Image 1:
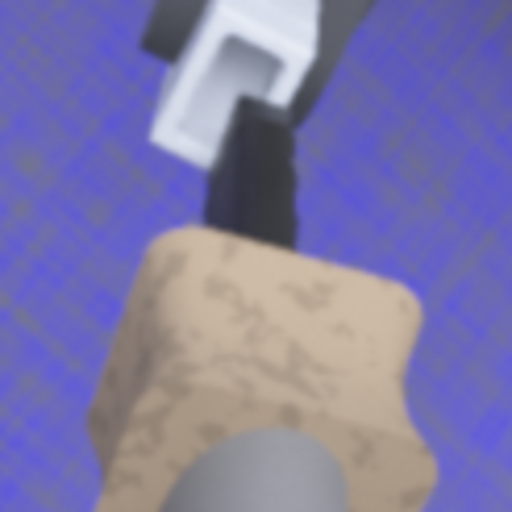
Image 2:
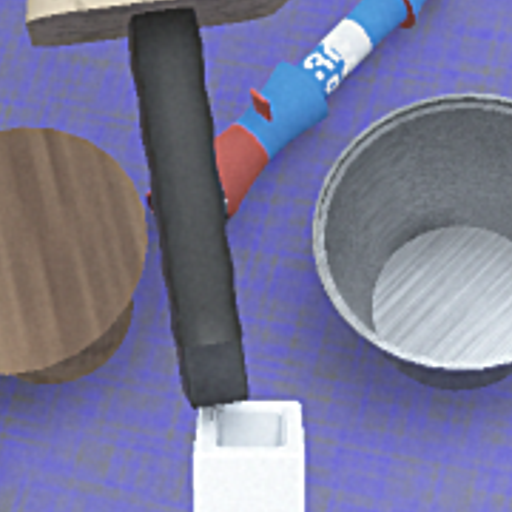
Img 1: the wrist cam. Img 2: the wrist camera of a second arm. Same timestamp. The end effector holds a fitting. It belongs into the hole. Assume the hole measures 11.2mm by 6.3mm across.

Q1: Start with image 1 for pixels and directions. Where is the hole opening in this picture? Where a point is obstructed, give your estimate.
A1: (229, 99)
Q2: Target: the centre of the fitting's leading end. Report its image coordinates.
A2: (248, 144)
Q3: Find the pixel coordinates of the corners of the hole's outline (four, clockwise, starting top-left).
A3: (227, 33), (285, 64), (232, 163), (175, 134)
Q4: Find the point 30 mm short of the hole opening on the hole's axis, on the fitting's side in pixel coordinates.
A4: (208, 226)
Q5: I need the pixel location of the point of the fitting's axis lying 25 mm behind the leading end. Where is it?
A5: (248, 301)
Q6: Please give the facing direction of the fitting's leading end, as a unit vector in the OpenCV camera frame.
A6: [0.01, -0.74, 0.68]
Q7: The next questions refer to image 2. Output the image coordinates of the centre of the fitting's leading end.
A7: (215, 396)
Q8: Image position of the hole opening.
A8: (249, 425)
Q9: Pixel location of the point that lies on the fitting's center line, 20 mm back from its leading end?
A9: (184, 188)
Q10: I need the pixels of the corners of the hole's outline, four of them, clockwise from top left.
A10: (218, 406), (280, 406), (282, 445), (215, 445)
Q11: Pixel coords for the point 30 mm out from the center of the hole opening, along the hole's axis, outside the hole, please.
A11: (248, 102)
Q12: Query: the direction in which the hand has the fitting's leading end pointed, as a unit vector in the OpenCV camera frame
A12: [0.14, 0.95, 0.28]
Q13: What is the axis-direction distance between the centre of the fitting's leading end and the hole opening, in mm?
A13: 2
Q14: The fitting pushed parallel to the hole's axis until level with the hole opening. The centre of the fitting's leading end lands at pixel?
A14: (215, 417)
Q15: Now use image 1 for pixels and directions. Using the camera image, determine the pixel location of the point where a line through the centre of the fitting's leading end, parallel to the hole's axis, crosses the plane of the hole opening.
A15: (249, 135)
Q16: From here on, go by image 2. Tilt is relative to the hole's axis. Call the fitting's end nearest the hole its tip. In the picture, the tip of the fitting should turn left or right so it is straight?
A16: left
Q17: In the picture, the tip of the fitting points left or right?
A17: right
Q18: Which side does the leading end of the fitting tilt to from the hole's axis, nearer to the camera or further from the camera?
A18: nearer
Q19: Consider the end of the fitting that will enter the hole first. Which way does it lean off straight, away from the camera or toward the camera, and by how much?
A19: Toward the camera, 9°
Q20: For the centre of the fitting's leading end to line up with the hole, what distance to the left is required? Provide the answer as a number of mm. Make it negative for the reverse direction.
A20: -3
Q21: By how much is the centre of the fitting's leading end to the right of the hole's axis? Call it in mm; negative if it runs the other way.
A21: -3
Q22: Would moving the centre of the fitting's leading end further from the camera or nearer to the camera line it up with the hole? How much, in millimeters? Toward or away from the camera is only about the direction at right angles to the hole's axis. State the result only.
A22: 2 mm nearer
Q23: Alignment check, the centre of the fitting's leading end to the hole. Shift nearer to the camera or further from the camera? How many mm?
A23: 2 mm nearer
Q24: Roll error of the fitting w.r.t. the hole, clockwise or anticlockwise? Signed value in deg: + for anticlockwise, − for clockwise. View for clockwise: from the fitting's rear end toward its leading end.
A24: 8
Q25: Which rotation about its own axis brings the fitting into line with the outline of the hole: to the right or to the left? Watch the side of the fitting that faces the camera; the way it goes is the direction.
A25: left
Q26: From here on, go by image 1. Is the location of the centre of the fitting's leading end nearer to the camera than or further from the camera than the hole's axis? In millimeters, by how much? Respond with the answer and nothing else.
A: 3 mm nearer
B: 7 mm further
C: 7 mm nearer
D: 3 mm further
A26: D
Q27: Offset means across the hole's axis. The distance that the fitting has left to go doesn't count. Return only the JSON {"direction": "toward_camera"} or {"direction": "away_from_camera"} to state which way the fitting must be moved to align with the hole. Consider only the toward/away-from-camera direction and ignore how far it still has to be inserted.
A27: {"direction": "toward_camera"}
